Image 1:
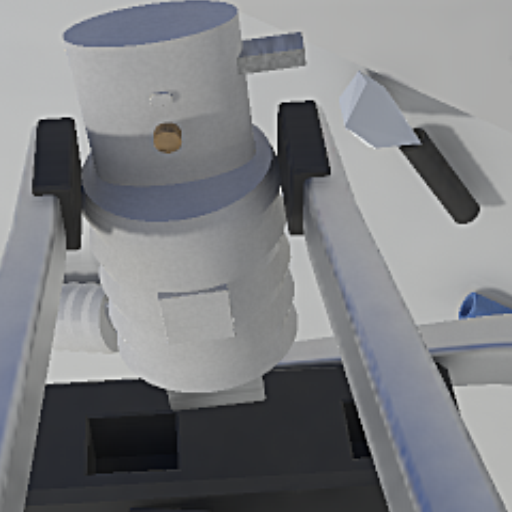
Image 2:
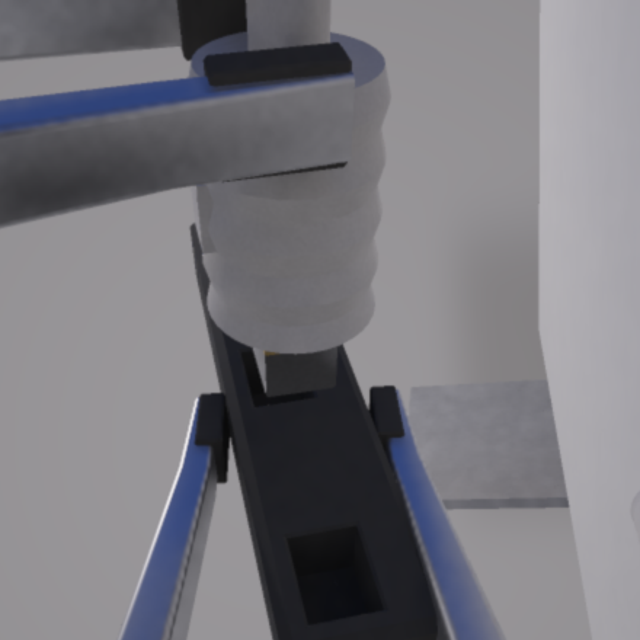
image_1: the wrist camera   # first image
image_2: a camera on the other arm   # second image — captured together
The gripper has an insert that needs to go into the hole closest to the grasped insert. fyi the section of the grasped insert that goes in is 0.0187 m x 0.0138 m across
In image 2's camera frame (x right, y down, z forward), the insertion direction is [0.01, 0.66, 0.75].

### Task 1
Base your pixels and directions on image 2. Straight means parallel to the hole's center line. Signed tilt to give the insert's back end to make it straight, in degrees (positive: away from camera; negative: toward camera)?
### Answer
-5°
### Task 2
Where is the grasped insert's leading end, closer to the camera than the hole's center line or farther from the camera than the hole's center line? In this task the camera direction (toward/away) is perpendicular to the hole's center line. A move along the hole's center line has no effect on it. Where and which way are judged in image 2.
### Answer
closer
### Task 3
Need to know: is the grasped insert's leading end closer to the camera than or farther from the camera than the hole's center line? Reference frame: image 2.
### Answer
closer
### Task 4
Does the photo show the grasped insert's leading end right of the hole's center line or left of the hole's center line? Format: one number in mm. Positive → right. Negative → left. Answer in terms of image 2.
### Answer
3.3
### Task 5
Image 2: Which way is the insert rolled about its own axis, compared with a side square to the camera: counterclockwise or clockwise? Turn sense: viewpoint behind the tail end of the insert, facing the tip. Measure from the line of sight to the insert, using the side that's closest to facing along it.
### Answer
counterclockwise
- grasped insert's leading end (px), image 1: (216, 379)
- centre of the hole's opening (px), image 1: (132, 441)
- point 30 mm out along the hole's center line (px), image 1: (120, 352)
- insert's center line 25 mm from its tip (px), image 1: (200, 295)
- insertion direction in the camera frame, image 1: [0.07, 0.74, 0.67]
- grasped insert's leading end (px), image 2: (291, 365)
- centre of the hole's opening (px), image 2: (276, 372)
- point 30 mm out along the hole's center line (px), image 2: (272, 268)
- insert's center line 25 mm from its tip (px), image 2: (290, 255)
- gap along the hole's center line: 19.6 mm
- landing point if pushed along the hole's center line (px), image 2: (292, 429)
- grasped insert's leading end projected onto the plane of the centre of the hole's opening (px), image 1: (219, 436)
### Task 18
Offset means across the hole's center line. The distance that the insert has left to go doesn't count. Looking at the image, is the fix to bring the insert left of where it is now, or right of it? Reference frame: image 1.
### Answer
The fix is to bring it left.
